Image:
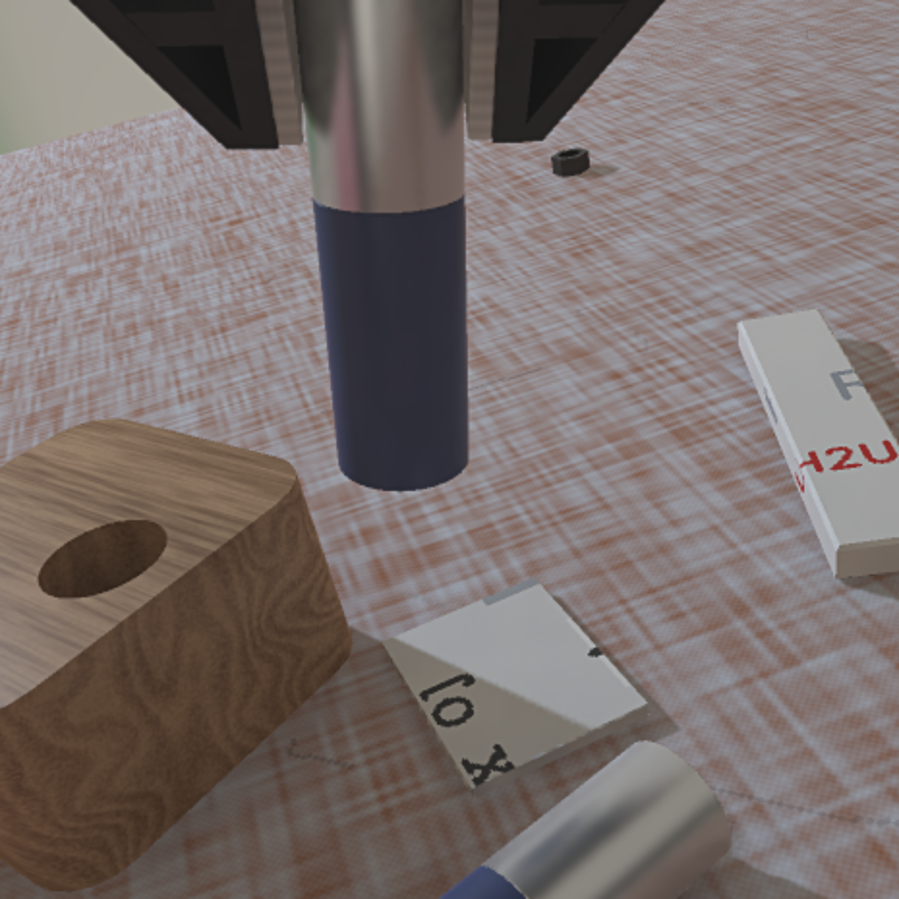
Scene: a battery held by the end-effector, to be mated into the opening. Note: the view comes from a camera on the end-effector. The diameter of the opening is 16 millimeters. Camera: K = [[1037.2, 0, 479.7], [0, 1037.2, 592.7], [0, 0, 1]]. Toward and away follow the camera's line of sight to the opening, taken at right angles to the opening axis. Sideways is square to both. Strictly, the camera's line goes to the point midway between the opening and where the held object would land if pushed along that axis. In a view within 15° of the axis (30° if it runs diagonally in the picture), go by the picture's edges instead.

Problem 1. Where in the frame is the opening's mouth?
[103, 557]
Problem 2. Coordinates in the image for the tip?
[404, 461]
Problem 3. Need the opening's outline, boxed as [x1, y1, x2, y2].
[38, 519, 167, 598]
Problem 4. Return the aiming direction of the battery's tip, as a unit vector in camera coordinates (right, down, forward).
[0.01, 0.81, 0.58]
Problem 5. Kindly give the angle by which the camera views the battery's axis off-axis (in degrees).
62°
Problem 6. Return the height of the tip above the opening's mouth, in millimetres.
8.3 mm
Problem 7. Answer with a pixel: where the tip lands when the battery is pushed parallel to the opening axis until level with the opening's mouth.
[420, 523]
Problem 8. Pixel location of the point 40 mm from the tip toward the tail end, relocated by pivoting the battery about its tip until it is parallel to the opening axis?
[298, 65]
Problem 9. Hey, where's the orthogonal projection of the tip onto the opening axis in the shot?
[74, 500]
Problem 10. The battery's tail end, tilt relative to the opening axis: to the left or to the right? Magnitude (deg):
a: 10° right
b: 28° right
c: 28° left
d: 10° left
a
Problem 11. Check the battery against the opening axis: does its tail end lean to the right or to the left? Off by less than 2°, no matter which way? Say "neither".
right
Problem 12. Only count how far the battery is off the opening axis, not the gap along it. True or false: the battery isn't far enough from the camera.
True
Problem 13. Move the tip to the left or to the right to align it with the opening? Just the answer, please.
left
